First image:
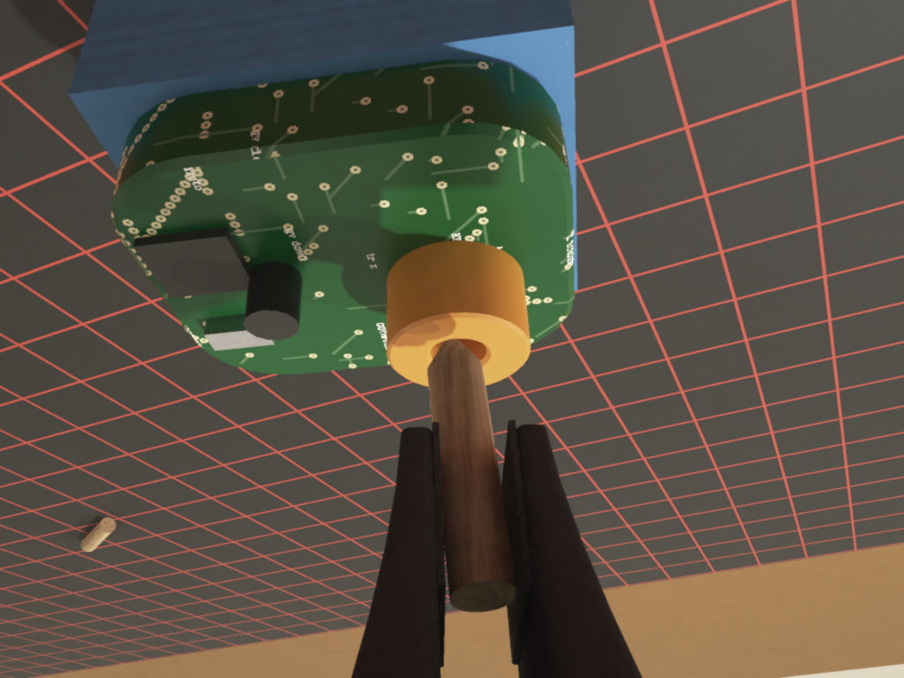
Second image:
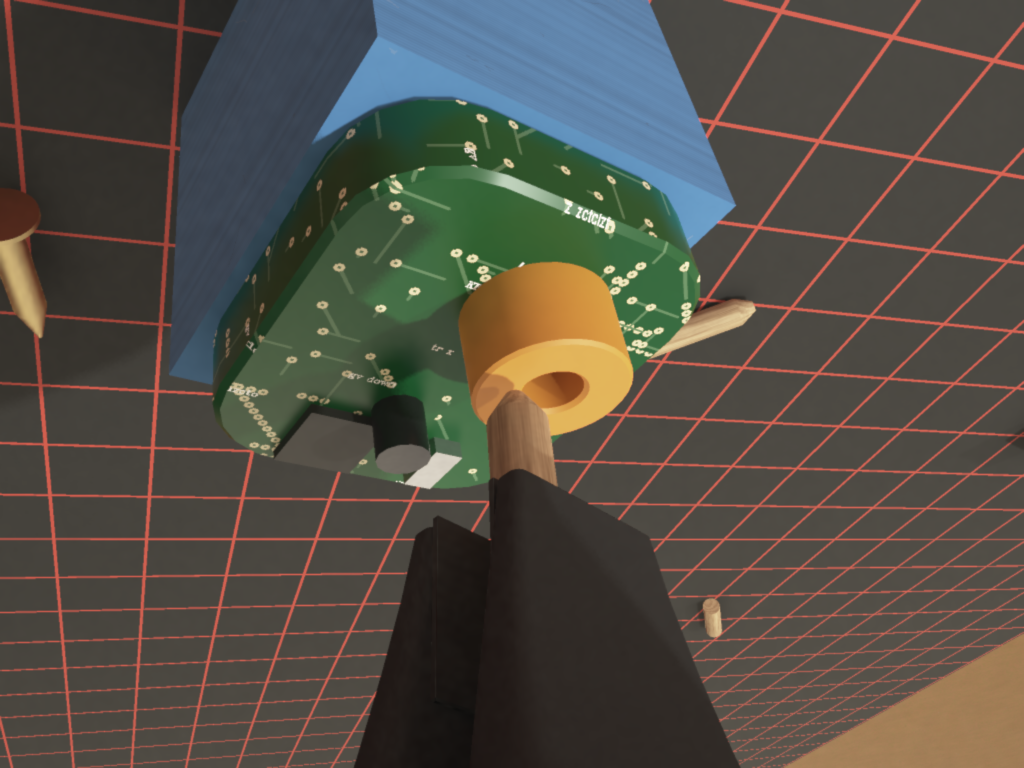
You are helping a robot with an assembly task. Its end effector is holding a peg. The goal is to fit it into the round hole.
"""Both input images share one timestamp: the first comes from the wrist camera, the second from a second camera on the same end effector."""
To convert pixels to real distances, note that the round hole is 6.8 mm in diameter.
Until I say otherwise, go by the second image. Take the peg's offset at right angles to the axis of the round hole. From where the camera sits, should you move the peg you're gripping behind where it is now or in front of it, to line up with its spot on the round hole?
Behind
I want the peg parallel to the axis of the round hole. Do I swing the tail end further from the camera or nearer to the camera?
further
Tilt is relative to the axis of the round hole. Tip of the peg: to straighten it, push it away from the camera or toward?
Toward
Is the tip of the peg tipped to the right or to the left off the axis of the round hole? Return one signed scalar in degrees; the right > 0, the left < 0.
4
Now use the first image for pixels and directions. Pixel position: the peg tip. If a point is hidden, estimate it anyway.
[451, 345]
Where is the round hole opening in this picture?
[458, 355]
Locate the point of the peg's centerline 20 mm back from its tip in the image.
[471, 497]
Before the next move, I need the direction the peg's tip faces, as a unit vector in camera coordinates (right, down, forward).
[-0.09, -0.73, 0.67]
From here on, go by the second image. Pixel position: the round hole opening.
[553, 393]
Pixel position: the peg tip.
[514, 397]
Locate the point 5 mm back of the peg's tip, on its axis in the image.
[518, 434]
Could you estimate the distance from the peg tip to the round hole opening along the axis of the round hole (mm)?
1.7
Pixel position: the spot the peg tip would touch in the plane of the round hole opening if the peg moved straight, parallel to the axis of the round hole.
[511, 383]
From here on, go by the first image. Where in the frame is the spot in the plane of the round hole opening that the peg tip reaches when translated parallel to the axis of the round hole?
[451, 332]
